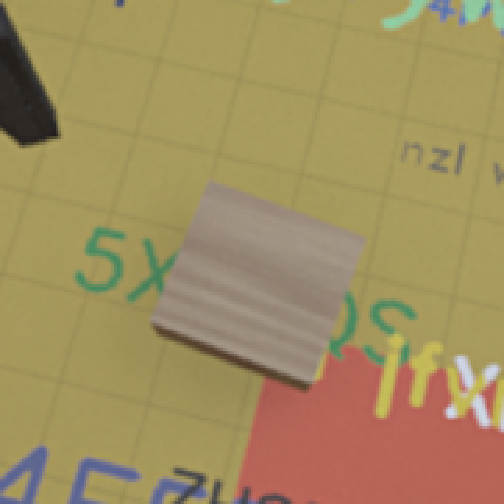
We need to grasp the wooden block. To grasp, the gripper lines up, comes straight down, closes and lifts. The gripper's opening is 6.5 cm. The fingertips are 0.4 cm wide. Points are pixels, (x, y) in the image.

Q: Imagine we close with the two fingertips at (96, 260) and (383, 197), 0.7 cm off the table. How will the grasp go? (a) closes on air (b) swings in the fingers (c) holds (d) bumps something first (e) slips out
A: e
